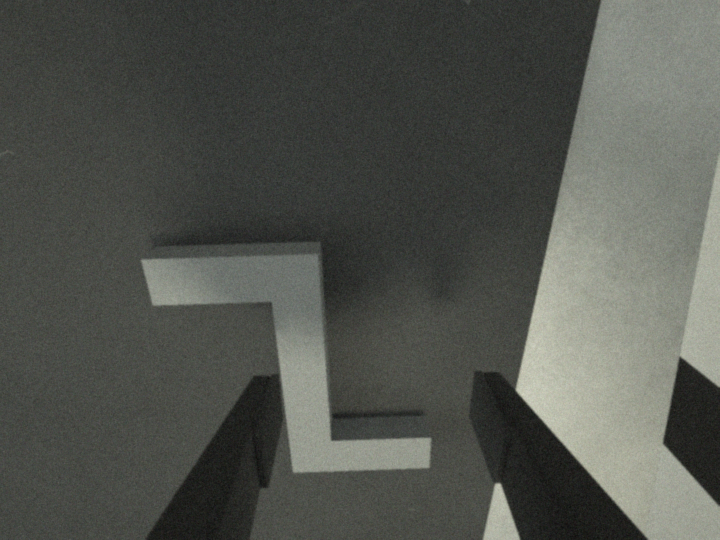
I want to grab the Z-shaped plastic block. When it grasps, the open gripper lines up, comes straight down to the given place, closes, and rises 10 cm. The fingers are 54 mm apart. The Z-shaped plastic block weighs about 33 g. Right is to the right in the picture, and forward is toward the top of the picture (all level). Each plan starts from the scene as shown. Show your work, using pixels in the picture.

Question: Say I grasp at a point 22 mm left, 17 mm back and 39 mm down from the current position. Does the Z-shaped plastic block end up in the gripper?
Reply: Open fingertips: (242, 365) and (382, 363)
Their height above the table: 4 mm
Way in: clear.
The fingers overlap it by 8 mm from their tips.
Width at the pads: 16 mm
Once gripped, the pads press on it head-on.
Weight: about 33 g
Center of mass: (305, 367), 0 mm horizontally from the middle of where it's gripped
The pads can hold that.
Answer: Yes

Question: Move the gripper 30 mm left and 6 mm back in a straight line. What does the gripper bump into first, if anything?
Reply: Path of the gripper's tip: (376, 395) to (273, 412)
Height above the table: 43 mm to 43 mm
Nothing is in the way.
Answer: Nothing

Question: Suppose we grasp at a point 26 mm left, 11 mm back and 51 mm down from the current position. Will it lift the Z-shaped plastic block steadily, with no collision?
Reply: Open fingertips: (238, 333) and (370, 331)
Their height above the table: -8 mm
Way in: a finger hits the table at (229, 327).
Answer: No
